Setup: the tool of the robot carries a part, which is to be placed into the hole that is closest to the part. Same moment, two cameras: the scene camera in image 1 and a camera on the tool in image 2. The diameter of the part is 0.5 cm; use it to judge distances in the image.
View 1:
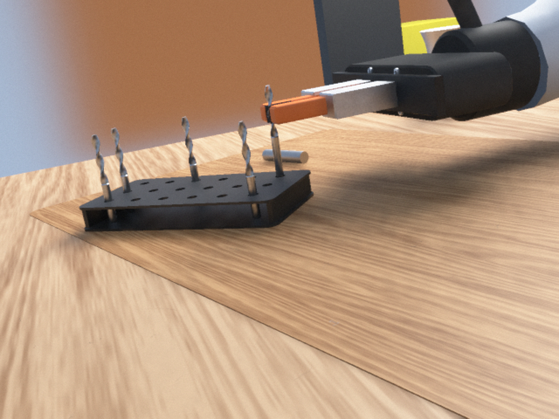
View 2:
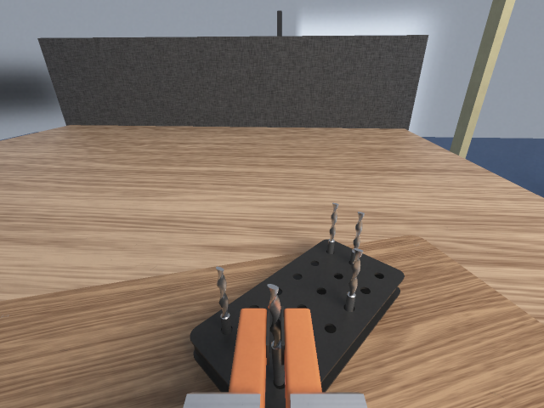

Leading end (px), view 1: (280, 175)
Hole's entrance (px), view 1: (280, 176)
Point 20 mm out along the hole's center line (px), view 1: (275, 145)
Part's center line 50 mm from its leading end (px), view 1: (268, 97)
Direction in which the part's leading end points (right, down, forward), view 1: [0.13, 0.94, 0.31]
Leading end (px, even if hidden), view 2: (279, 381)
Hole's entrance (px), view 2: (280, 381)
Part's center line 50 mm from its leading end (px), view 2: (273, 300)
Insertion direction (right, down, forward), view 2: [0.00, 0.90, 0.44]
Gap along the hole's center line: 0 mm
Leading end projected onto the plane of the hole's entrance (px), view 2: (279, 381)
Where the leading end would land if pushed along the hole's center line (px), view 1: (280, 176)
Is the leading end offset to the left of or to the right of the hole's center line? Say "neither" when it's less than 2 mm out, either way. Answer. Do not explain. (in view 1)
neither
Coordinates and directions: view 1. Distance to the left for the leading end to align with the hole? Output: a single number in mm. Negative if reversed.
0
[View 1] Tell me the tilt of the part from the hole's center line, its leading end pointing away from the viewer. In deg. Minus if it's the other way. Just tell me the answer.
3
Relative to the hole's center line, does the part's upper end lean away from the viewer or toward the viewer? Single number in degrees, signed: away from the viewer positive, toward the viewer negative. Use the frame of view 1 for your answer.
-3
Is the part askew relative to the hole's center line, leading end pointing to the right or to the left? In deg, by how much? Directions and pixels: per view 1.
Left, 1°
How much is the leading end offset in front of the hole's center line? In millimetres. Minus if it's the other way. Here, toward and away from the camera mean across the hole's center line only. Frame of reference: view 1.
0
